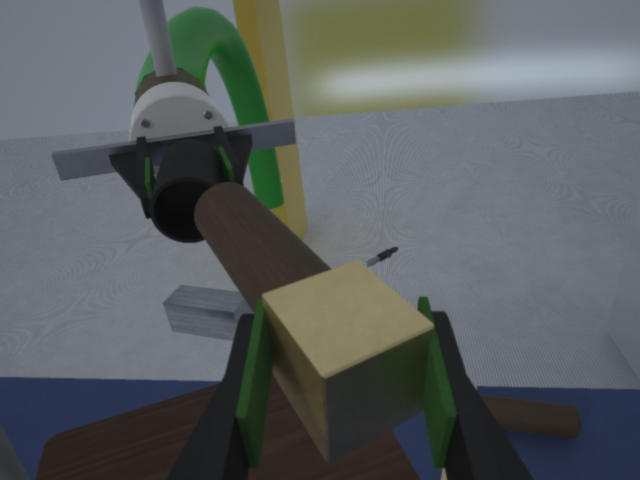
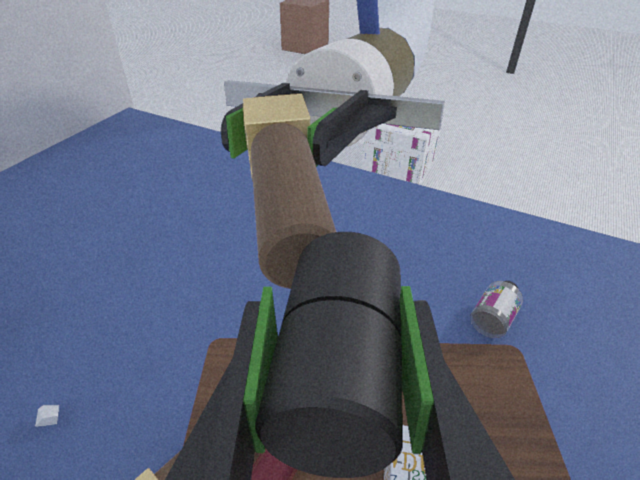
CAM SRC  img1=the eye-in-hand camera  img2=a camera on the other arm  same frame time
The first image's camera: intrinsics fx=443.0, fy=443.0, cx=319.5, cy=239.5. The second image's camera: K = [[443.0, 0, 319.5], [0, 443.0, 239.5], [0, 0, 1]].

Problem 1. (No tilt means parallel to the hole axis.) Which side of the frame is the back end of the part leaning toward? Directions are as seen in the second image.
Left
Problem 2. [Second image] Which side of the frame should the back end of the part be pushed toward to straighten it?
Right
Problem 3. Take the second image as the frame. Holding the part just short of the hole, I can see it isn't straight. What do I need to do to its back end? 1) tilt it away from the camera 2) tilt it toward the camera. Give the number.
2
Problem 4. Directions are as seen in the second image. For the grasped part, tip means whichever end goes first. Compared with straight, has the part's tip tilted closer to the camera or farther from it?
Closer to the camera.
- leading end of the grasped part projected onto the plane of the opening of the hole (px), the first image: x=224, y=207
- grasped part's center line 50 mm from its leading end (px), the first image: x=275, y=270
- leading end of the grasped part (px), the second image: x=301, y=262
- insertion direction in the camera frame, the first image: [-0.21, -0.48, 0.85]
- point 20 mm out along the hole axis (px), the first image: x=186, y=235
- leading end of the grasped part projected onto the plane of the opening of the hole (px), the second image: x=299, y=269
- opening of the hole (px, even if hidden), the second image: x=348, y=271
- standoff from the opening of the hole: 3.2 mm
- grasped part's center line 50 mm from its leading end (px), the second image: x=285, y=180
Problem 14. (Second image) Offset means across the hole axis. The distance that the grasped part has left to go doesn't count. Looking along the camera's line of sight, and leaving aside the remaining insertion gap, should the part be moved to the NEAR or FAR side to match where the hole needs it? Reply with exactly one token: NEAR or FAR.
NEAR
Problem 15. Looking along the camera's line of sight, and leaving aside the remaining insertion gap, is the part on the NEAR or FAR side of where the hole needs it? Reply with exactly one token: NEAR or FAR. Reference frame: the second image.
FAR
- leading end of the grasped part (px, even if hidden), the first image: x=224, y=210
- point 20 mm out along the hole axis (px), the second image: x=353, y=230
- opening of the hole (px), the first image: x=188, y=211
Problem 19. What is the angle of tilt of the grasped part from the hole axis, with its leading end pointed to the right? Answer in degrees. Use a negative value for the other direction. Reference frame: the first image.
-16
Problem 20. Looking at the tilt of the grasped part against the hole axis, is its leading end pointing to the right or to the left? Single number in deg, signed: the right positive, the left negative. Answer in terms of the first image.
-16
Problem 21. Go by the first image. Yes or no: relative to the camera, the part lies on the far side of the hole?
No
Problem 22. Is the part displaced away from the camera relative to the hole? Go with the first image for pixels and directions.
No
